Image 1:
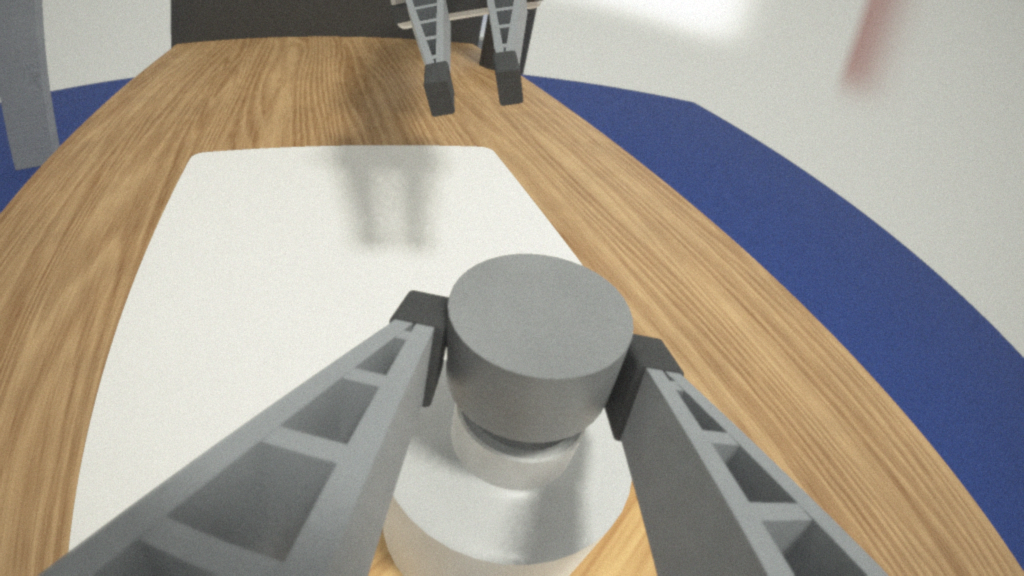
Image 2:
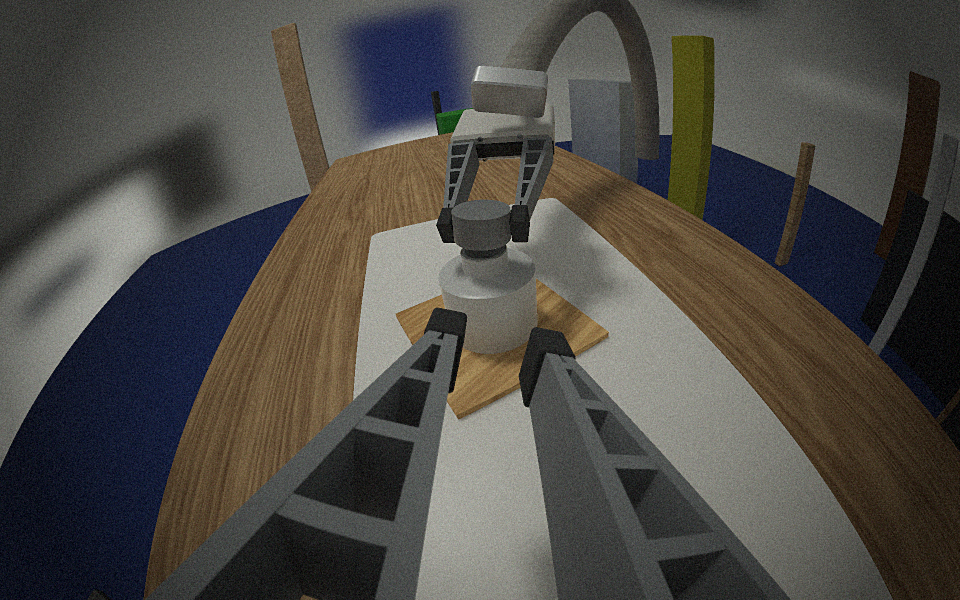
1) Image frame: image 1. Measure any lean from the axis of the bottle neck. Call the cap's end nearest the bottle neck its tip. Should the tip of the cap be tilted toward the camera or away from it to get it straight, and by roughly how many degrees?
Toward the camera, 3°
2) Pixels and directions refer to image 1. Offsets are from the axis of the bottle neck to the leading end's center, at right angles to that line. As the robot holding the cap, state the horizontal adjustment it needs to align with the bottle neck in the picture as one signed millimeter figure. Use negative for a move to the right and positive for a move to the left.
-1.1 mm
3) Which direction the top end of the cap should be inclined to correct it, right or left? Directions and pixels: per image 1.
It should be inclined to the right.
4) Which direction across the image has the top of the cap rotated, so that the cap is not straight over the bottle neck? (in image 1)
Left
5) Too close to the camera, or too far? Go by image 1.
Too far.
